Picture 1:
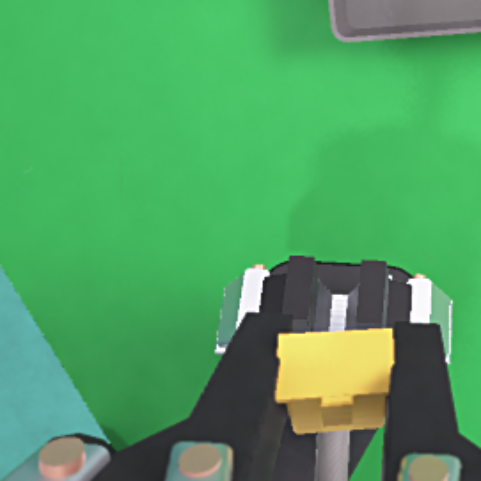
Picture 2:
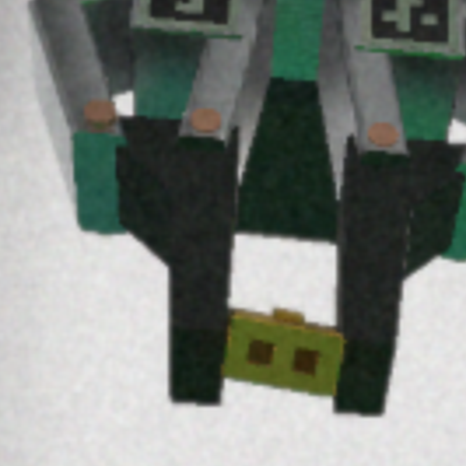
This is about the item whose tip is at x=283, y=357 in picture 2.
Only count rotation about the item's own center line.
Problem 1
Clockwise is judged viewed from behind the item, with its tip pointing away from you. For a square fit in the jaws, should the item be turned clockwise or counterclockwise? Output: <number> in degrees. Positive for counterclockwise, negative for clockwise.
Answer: -7
